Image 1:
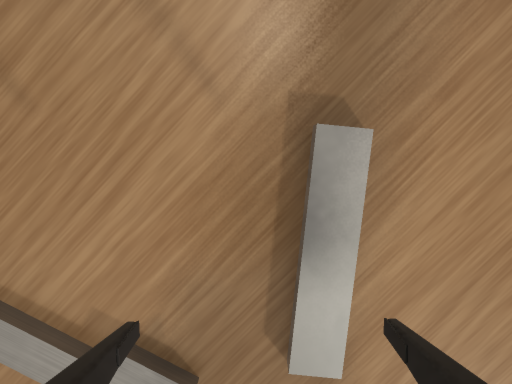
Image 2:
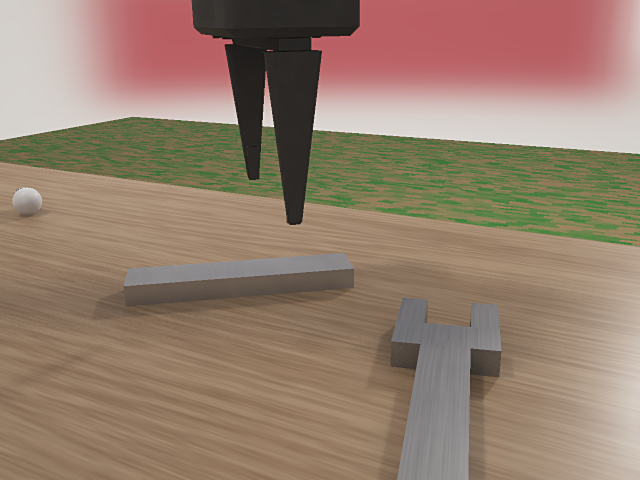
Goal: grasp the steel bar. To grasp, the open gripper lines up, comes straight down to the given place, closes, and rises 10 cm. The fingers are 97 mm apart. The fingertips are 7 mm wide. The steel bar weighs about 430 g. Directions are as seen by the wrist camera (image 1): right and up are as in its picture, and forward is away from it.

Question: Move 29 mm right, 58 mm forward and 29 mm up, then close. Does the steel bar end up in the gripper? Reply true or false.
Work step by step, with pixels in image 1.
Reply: Open fingertips: (224, 236) and (397, 234)
Their height above the table: 6 mm
Way in: clear.
The fingers overlap it by 7 mm from their tips.
Width at the pads: 29 mm
Once gripped, the pads press on it head-on.
Weight: about 430 g
Center of mass: (327, 252), 10 mm horizontally from the middle of where it's gripped
The pads can hold that.
Answer: true
